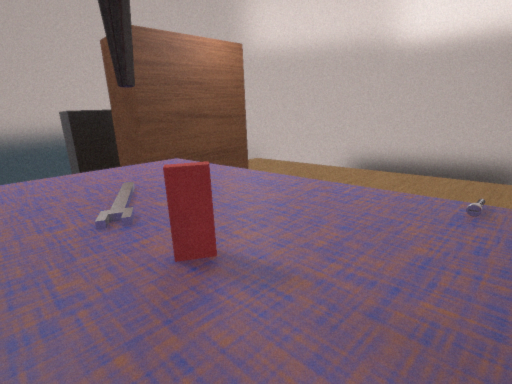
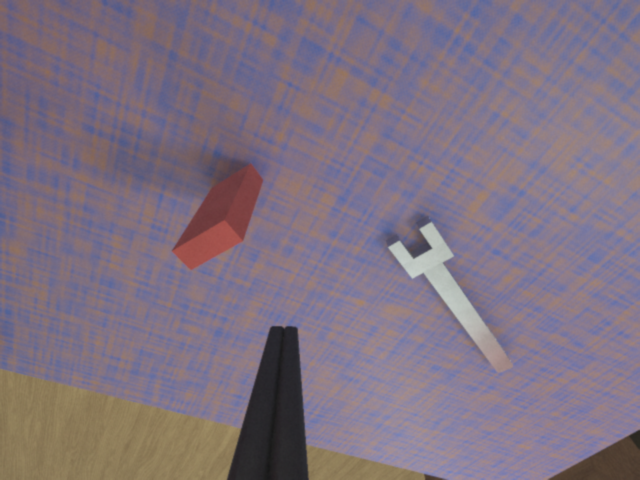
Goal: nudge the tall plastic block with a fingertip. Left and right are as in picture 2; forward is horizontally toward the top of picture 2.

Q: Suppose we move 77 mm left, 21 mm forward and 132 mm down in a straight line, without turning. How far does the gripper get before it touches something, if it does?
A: About 81 mm
